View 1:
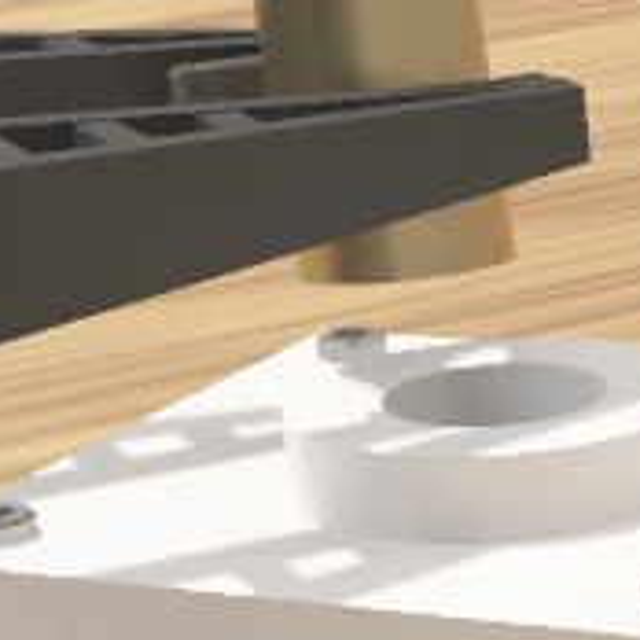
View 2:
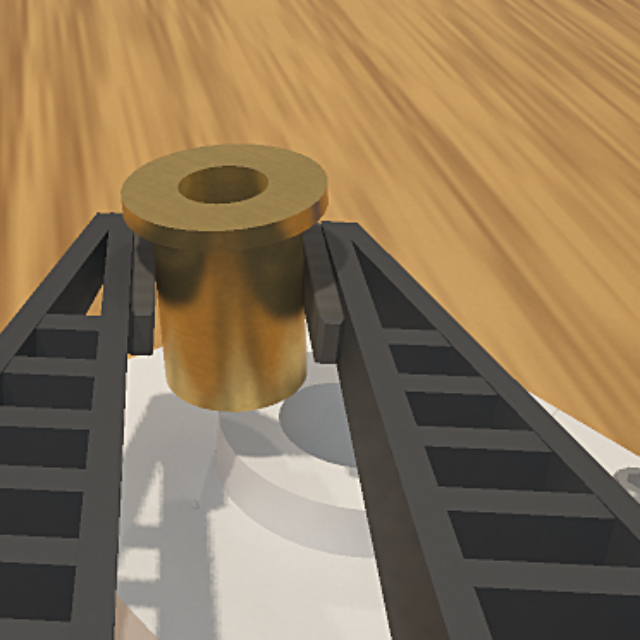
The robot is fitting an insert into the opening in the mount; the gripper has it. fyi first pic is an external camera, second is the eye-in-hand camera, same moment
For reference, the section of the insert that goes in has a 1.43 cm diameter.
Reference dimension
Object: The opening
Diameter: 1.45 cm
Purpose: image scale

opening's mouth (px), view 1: (496, 394)
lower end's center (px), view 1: (408, 267)
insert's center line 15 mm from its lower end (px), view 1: (372, 38)
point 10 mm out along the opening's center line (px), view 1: (479, 242)
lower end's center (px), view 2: (235, 370)
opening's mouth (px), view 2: (350, 423)
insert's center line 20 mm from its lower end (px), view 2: (223, 190)
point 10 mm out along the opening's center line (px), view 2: (361, 340)
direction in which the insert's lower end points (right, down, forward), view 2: [0.11, 0.90, 0.43]
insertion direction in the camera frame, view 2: [-0.02, 0.89, 0.45]
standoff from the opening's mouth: 5.9 mm
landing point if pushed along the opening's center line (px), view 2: (231, 418)
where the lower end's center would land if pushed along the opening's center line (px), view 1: (418, 353)
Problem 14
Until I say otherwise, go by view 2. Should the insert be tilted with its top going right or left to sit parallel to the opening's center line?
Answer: right
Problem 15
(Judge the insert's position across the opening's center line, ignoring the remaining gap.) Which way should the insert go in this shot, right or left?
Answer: It should go right.
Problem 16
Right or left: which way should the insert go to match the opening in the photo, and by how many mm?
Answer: Right, 11.9 mm
